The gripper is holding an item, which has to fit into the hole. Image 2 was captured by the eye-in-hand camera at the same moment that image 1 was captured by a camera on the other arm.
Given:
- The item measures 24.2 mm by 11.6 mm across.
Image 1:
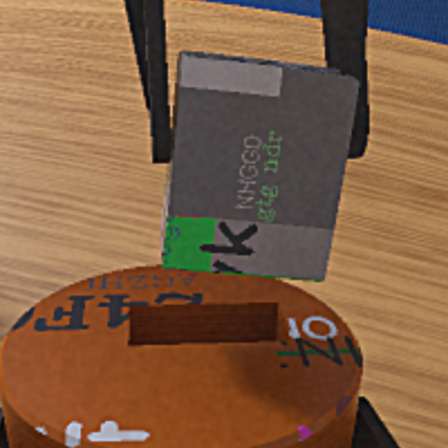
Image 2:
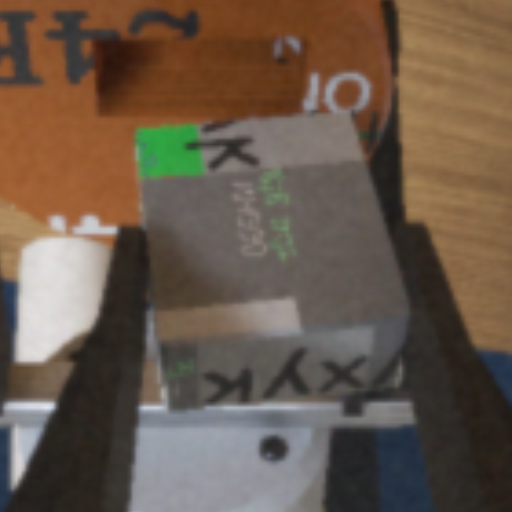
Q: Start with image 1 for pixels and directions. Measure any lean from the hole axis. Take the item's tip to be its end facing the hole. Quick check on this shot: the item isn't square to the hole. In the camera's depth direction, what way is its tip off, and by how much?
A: Toward the camera, 4°

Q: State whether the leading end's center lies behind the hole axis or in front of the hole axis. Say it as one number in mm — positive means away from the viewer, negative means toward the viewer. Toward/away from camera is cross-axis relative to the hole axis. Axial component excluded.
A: -1

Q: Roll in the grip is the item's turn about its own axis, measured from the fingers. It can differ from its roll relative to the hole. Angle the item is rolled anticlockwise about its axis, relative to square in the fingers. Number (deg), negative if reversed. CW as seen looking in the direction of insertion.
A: -1

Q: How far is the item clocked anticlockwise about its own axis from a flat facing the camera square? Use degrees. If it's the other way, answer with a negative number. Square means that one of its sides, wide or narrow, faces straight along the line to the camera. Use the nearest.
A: 10

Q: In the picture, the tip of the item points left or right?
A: left
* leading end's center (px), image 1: x=239, y=262
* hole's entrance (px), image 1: x=207, y=322
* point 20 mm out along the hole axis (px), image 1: x=208, y=206
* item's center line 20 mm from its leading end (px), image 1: x=257, y=134
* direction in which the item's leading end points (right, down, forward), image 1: [-0.09, 0.87, 0.48]
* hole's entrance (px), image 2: x=200, y=78
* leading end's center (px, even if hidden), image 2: x=241, y=155
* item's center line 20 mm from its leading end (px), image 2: x=268, y=286
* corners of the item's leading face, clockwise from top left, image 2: x=138, y=129, x=343, y=112, x=337, y=179, x=142, y=196
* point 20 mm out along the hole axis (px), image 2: x=200, y=204
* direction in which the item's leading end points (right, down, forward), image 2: [-0.13, -0.67, 0.73]
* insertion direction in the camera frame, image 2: [-0.01, -0.72, 0.69]
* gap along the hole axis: 11 mm
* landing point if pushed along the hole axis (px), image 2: x=239, y=87
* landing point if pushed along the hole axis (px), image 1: x=237, y=326

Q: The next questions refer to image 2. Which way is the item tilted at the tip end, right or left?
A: Left

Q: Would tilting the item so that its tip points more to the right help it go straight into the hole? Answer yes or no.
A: yes

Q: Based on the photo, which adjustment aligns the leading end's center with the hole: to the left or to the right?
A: left

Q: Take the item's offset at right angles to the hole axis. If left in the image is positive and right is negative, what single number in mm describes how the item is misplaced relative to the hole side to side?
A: -5 mm
